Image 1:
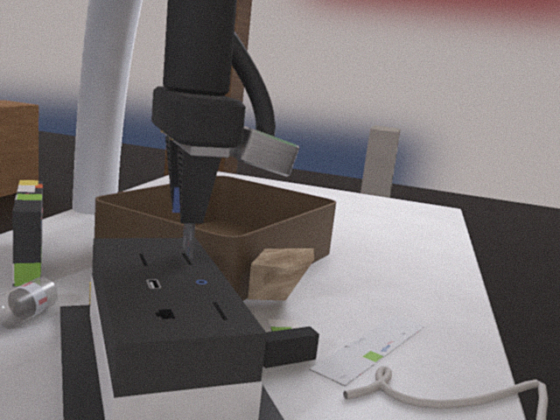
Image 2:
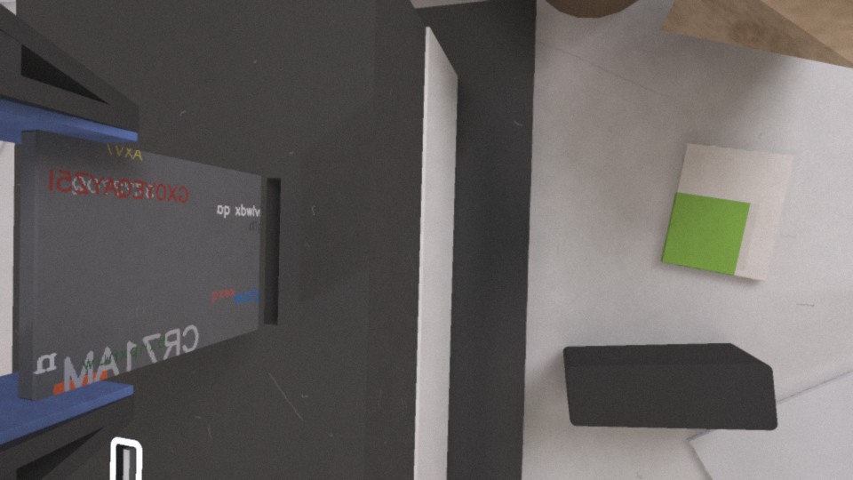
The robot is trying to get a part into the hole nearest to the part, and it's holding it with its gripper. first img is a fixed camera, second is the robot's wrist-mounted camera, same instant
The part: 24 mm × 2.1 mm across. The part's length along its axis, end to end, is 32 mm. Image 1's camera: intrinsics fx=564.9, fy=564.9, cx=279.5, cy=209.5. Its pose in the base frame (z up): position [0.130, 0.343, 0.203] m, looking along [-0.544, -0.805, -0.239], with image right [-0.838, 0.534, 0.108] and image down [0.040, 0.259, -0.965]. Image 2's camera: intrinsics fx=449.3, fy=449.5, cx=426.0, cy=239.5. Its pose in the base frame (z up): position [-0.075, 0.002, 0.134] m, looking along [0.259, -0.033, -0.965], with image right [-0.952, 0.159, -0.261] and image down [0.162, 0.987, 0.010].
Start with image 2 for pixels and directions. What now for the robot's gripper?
It's lined up and straight, so push it straight in.
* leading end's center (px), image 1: [187, 252]
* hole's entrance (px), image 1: [186, 258]
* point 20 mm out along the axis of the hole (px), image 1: [188, 231]
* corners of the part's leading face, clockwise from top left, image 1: [182, 247], [185, 247], [192, 258], [189, 258]
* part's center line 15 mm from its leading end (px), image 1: [188, 232]
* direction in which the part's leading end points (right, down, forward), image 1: [-0.11, 0.96, 0.24]
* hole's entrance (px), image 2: [272, 251]
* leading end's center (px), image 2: [254, 252]
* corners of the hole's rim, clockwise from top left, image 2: [266, 177], [280, 177], [277, 325], [263, 324]
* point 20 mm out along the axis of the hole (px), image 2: [177, 257]
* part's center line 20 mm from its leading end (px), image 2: [144, 258]
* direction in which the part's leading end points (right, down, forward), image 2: [0.26, -0.01, 0.97]
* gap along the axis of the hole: 4.7 mm
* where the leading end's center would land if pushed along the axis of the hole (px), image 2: [272, 251]
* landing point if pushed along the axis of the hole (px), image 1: [186, 258]
